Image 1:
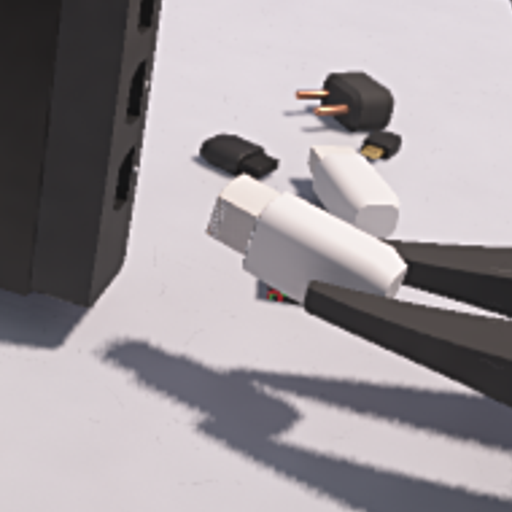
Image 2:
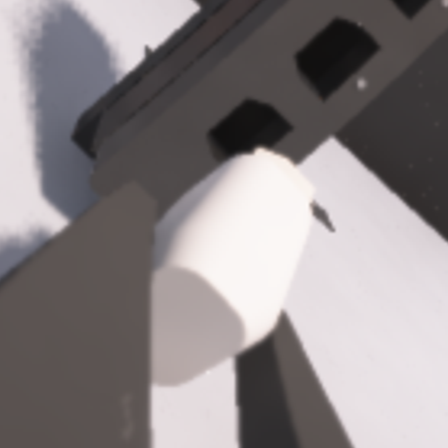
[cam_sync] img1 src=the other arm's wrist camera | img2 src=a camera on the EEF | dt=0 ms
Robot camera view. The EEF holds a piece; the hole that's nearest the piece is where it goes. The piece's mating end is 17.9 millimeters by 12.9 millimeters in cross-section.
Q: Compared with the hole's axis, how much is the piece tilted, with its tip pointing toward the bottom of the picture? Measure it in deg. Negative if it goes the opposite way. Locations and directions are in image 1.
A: -14
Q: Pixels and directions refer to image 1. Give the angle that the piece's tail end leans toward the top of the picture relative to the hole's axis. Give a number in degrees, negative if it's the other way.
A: -14
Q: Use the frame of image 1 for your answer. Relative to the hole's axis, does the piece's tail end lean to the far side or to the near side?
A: Near side
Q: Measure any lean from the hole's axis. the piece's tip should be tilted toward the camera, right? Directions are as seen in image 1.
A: yes
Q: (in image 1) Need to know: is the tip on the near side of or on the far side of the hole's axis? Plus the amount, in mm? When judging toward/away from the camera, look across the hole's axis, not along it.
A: 0.0 mm
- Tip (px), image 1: x=223, y=207
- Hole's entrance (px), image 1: x=123, y=181
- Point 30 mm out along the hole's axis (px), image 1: x=224, y=207
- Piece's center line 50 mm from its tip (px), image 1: x=377, y=292
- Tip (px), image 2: x=256, y=191
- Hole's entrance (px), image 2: x=245, y=134
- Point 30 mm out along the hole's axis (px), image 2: x=257, y=192
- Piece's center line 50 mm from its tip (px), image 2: x=178, y=316
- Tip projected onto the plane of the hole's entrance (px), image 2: x=245, y=134
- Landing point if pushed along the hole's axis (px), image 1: x=123, y=181
